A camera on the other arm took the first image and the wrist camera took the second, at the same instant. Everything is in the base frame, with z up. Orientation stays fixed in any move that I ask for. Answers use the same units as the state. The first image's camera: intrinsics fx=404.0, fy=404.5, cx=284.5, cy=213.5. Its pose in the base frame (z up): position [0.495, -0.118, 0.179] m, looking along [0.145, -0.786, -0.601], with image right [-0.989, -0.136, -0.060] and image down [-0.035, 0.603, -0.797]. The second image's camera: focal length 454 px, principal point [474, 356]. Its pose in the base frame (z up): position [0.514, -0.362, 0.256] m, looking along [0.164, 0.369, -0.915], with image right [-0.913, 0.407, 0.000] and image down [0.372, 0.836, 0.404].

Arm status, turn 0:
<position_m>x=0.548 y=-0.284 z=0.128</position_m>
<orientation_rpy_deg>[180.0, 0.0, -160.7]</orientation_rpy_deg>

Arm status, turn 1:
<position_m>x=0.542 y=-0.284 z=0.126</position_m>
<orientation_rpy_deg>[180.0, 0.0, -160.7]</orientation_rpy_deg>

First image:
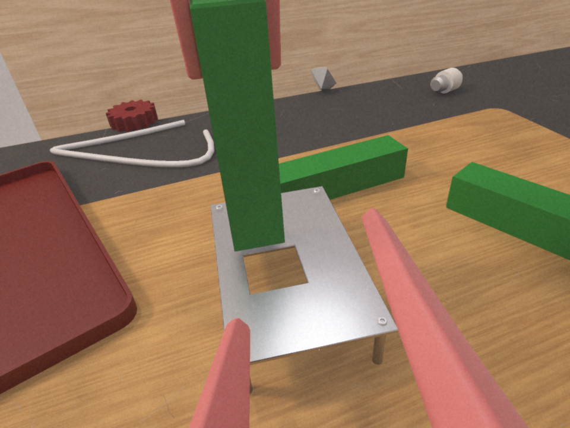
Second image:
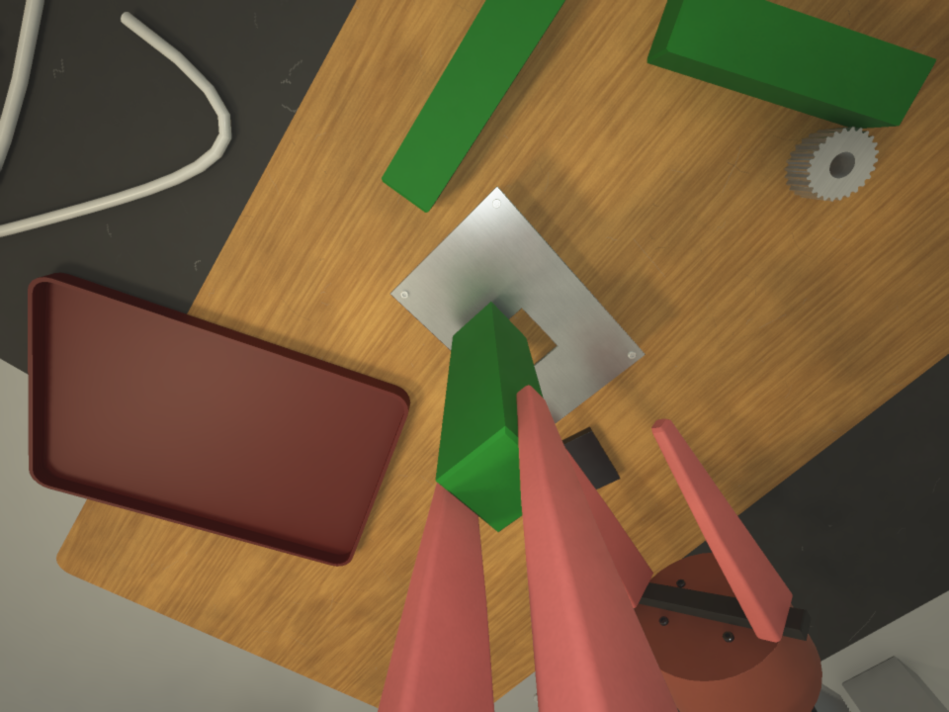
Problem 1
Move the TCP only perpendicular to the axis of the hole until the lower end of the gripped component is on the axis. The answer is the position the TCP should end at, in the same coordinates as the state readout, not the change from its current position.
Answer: x=0.531 y=-0.269 z=0.126
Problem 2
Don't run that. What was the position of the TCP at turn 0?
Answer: x=0.548 y=-0.284 z=0.128
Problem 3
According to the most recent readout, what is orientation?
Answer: [180.0, 0.0, -160.7]
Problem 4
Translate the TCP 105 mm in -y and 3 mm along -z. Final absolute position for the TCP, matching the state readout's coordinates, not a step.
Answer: x=0.542 y=-0.389 z=0.123
